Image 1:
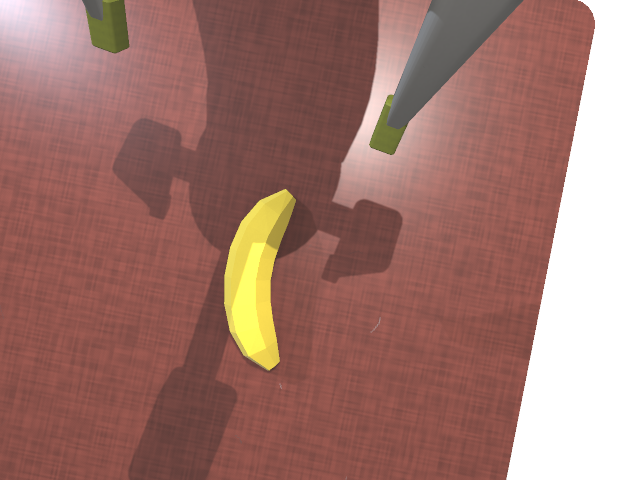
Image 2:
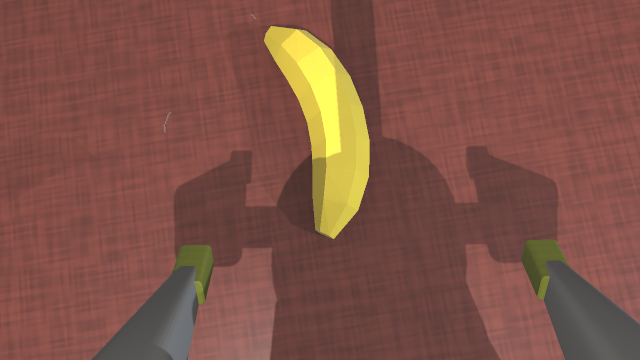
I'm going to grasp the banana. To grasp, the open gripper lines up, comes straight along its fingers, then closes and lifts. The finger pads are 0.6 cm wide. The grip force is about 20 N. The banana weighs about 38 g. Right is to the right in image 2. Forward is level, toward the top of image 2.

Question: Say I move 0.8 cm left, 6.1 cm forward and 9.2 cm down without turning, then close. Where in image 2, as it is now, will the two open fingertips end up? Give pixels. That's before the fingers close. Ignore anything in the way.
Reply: (241, 138) and (433, 135)

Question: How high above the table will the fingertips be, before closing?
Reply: 1.1 cm

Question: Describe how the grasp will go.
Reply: It's held firmly, and lifts cleanly.

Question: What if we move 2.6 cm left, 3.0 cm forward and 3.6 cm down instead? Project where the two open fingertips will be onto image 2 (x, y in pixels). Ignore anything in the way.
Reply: (165, 179) and (412, 175)

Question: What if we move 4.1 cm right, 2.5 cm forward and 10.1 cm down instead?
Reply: (344, 216) and (536, 213)

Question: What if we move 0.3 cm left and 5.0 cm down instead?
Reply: (232, 264) and (471, 260)
